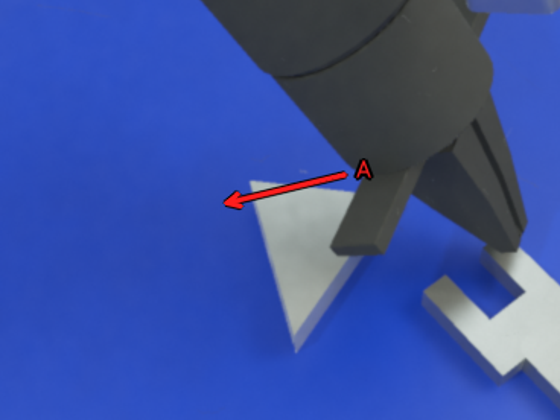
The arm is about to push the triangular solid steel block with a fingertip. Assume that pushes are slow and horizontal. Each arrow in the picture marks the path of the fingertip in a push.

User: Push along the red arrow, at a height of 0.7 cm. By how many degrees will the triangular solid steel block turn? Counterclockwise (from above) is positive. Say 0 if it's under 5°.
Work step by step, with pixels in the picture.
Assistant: The push goes from (344, 174) to (227, 202).
In the picture, it goes mostly left.
The center of mass is at (312, 245).
The push's line passes above the center of mass.
Pushing left, above the center of mass, turns it counterclockwise.
Answer: 17
